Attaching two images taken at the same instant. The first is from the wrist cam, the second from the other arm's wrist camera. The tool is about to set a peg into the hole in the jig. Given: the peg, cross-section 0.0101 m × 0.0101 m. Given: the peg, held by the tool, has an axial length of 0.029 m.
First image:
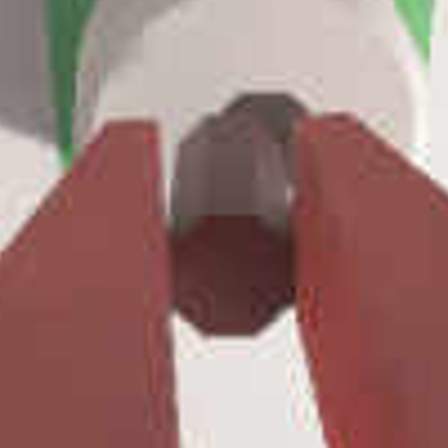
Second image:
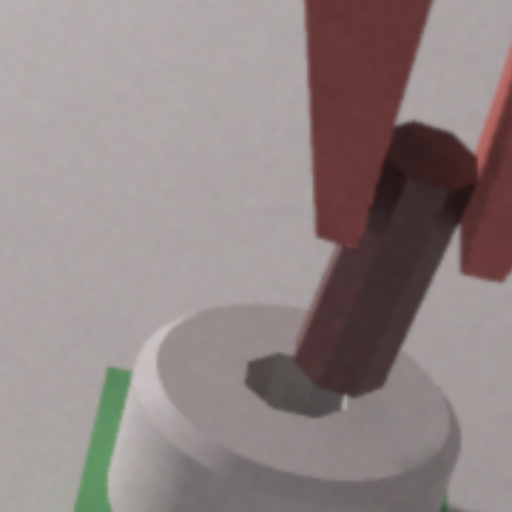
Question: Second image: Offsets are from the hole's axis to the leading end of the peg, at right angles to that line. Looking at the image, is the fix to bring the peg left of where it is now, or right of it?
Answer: The fix is to bring it left.
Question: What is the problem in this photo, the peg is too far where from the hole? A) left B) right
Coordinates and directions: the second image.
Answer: B
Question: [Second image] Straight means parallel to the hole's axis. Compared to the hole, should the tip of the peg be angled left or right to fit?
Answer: Right.
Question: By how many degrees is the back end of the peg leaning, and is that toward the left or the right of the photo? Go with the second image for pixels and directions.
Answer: 5°, toward the right.
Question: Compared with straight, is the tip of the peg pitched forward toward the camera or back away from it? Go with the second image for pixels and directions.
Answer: The tip is pitched back away from the camera.
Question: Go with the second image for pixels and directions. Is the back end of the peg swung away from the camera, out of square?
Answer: No
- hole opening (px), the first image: [263, 144]
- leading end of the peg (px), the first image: [229, 163]
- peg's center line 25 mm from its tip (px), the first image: [229, 256]
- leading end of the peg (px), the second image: [339, 361]
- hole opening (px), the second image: [297, 384]
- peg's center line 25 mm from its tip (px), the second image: [416, 188]
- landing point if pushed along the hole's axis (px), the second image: [330, 392]
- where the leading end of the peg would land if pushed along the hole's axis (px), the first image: [226, 145]
